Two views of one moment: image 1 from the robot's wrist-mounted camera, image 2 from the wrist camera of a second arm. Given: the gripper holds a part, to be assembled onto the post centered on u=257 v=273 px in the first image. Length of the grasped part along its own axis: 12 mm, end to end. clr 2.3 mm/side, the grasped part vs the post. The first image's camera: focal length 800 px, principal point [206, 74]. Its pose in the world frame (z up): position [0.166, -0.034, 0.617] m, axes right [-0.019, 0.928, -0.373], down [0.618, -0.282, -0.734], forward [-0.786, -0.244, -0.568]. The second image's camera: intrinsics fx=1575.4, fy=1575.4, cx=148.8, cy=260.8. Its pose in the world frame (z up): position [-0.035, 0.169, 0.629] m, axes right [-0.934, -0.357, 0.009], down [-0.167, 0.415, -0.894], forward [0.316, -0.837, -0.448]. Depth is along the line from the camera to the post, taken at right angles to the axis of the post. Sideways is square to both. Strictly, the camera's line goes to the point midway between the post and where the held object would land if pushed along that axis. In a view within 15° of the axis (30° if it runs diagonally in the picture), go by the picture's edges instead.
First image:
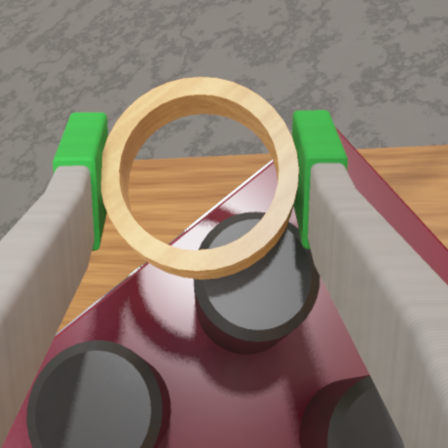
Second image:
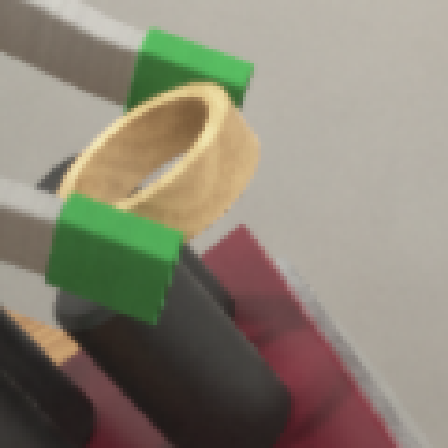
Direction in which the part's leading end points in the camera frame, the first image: [0.06, 0.38, 0.92]
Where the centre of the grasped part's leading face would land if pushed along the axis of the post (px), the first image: [202, 189]
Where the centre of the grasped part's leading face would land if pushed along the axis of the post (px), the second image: [187, 212]
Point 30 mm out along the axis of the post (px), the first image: [268, 245]

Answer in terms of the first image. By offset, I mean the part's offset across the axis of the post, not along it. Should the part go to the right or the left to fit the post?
It should go to the right.
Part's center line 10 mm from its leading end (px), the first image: [199, 171]

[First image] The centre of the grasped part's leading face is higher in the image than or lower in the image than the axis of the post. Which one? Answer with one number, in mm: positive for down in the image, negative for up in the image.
-16.7
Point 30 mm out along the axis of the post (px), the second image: [2, 161]
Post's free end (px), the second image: [101, 271]
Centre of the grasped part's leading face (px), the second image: [174, 197]
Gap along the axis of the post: 4.1 mm
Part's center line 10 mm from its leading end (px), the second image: [144, 157]
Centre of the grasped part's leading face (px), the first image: [202, 184]

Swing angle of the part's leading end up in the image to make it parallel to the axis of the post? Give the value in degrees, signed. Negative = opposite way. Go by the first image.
0

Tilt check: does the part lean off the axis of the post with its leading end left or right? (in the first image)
Right

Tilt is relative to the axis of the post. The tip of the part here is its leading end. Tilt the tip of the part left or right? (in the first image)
Left
